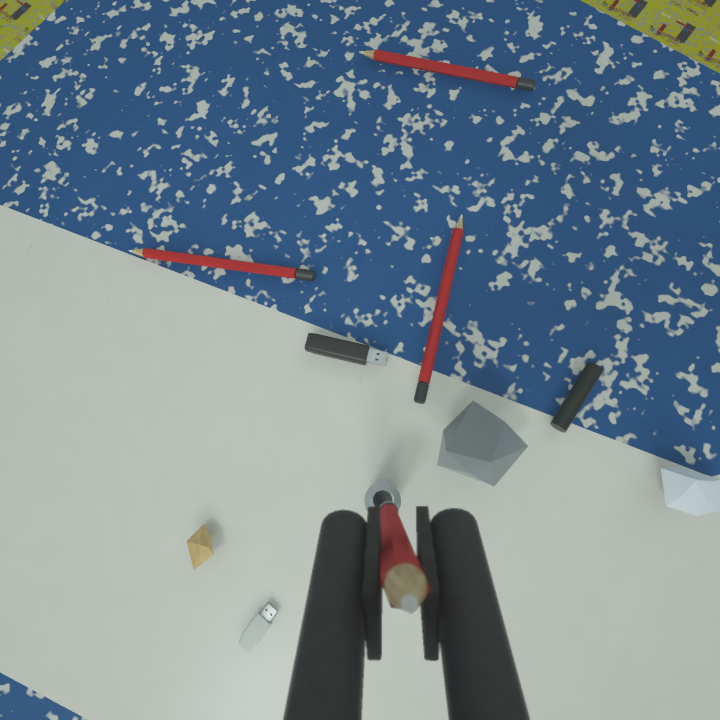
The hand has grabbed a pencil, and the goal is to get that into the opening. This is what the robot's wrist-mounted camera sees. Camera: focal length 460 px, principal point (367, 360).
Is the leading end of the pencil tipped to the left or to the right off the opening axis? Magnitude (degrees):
Left, 1°
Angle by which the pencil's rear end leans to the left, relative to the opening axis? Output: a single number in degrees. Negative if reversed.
-1
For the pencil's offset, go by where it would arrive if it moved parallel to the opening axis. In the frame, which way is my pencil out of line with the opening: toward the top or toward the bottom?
bottom
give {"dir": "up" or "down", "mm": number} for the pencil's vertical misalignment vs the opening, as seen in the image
{"dir": "down", "mm": 0.8}
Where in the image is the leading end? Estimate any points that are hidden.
(388, 510)
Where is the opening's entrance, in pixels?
(382, 500)
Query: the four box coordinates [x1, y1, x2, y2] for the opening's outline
[372, 490, 392, 510]
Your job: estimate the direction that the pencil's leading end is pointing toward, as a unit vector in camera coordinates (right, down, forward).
[0.02, 0.22, 0.97]
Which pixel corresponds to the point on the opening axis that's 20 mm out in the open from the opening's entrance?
(381, 504)
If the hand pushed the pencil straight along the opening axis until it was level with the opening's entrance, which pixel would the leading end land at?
(388, 502)
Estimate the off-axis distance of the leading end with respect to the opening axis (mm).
2.9 mm
